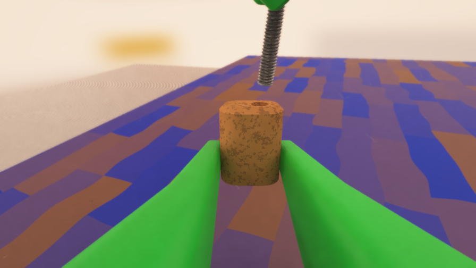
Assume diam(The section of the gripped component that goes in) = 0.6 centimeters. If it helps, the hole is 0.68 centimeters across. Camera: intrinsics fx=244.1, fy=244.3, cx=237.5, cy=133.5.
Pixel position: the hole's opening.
(259, 104)
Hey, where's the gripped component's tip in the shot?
(265, 83)
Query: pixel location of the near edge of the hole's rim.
(259, 106)
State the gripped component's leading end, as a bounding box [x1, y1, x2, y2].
[257, 80, 272, 86]
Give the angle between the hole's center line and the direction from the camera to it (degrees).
76
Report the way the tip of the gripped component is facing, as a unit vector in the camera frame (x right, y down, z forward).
[-0.09, 0.84, 0.54]
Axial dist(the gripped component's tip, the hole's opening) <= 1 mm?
No
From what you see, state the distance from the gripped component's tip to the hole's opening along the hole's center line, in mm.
7.9
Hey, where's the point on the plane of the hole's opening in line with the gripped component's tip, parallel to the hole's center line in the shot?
(264, 104)
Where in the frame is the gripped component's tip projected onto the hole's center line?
(260, 83)
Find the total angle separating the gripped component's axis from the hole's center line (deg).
13
